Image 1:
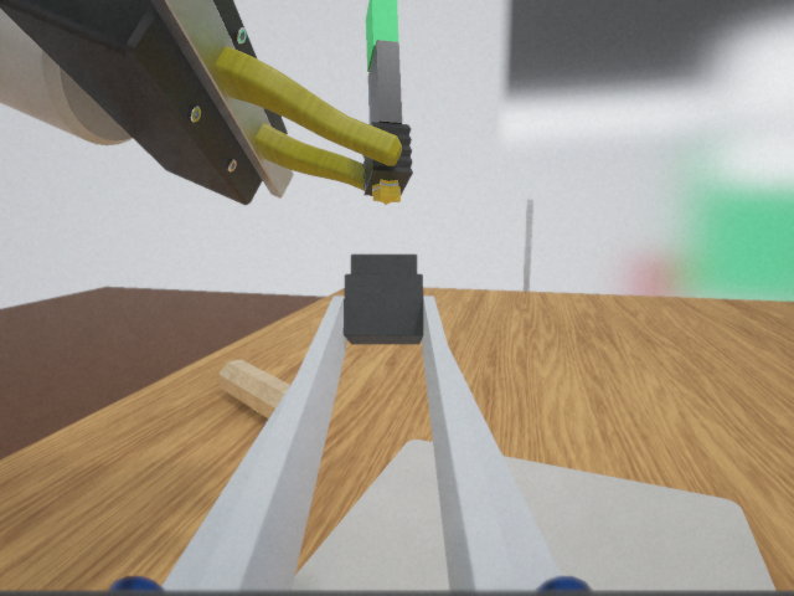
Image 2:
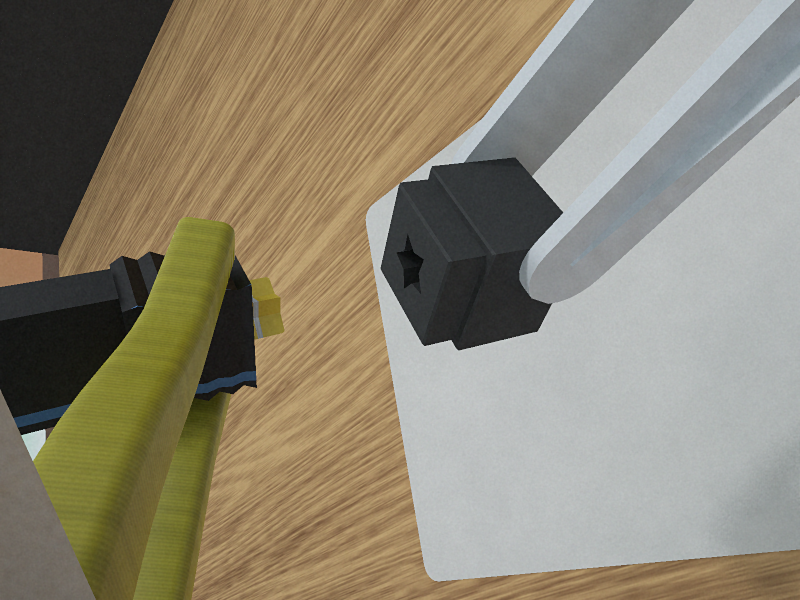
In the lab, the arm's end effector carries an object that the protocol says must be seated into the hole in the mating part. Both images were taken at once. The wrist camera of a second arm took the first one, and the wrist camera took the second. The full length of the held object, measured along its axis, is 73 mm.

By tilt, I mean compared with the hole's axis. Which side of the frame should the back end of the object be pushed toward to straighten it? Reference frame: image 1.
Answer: Right

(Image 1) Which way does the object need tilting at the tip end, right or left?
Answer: Left

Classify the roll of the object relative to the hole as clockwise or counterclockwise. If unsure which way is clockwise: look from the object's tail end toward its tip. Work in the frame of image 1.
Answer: counterclockwise

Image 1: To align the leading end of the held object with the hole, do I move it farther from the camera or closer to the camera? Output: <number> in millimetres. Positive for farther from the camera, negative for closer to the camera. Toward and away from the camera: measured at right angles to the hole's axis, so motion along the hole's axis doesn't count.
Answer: -5
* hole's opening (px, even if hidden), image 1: (384, 262)
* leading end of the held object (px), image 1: (387, 199)
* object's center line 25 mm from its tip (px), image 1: (385, 129)
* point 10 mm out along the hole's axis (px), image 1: (385, 231)
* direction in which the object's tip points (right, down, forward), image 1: [0.04, 0.98, -0.19]
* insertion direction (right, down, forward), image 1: [0.00, 0.98, -0.20]
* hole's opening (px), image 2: (410, 265)
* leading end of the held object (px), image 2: (275, 307)
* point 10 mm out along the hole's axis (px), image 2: (354, 275)
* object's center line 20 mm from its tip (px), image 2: (141, 335)
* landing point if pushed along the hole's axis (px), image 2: (403, 283)
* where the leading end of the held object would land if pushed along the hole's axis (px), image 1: (387, 266)
